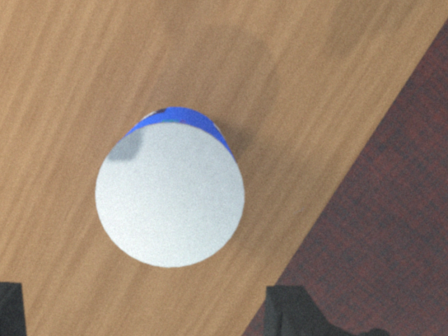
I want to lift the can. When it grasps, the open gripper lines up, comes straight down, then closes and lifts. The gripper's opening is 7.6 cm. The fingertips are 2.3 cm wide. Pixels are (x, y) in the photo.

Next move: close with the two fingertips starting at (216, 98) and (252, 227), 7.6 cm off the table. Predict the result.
It slips out as the fingers close.
